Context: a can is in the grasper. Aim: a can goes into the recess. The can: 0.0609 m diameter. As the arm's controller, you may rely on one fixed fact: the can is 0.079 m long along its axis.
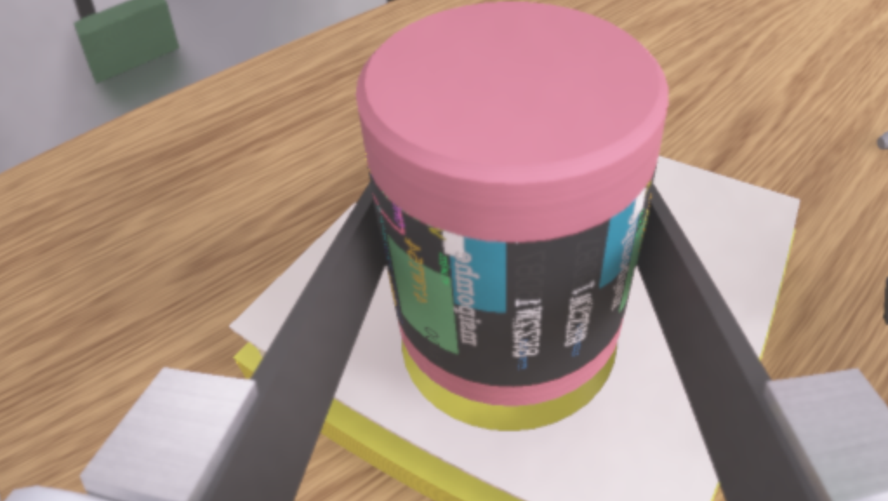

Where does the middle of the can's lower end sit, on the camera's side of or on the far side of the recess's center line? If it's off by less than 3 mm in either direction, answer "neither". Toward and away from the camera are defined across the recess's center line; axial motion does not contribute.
neither

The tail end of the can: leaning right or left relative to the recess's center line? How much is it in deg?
right, 0.2°

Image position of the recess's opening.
(509, 335)

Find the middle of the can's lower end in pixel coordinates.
(510, 311)

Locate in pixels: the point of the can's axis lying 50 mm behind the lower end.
(511, 178)

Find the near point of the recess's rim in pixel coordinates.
(508, 431)

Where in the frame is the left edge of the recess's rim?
(402, 332)

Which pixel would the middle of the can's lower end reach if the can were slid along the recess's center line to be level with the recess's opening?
(510, 337)

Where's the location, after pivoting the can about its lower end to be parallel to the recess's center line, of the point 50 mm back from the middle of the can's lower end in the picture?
(510, 178)

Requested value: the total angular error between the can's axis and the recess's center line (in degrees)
0.2°
